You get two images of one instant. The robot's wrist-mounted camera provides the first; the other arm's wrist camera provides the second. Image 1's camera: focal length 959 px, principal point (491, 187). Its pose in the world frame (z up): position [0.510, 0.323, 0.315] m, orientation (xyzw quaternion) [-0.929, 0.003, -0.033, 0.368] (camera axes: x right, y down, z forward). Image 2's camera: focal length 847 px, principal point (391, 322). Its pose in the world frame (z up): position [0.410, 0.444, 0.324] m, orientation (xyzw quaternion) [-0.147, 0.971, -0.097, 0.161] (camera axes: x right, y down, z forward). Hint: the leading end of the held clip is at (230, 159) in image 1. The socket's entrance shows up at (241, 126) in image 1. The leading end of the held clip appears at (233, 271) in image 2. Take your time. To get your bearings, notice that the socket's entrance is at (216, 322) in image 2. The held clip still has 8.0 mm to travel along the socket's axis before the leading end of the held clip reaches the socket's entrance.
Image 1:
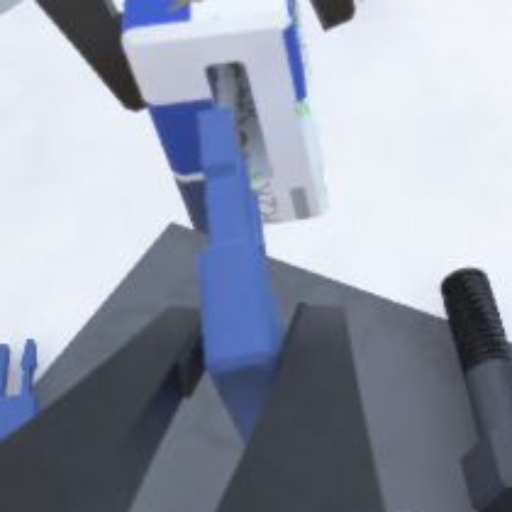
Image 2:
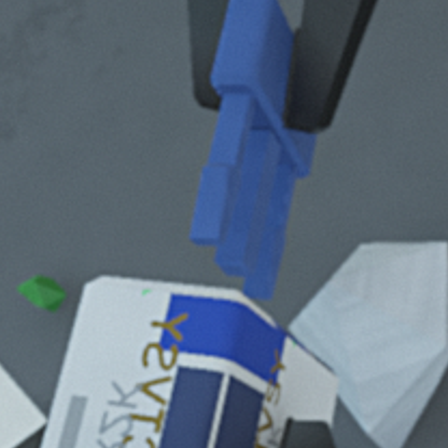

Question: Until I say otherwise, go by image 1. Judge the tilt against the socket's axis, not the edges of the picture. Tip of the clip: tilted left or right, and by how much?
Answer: Left by 3°
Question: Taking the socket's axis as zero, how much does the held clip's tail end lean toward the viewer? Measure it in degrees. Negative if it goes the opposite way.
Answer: -4
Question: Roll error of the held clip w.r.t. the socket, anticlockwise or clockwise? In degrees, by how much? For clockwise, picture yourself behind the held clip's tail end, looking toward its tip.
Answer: 0°
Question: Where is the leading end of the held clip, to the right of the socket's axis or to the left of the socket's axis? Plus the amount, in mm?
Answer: left, 1.9 mm
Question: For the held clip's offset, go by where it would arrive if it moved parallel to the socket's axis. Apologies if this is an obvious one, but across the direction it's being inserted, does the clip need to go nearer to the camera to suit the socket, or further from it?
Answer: further
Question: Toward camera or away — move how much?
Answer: 1.2 mm away from the camera.
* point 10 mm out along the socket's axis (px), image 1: (243, 174)
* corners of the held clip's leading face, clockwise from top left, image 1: (197, 112), (230, 106), (259, 200), (229, 206)
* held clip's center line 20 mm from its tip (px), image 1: (243, 271)
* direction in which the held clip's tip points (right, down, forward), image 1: [-0.24, -0.79, 0.56]
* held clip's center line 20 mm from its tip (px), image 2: (258, 158)
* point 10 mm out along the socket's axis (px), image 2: (230, 261)
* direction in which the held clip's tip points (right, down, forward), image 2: [-0.14, 0.94, -0.33]
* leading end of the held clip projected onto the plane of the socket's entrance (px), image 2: (222, 320)
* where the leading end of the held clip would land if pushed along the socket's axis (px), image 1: (228, 121)
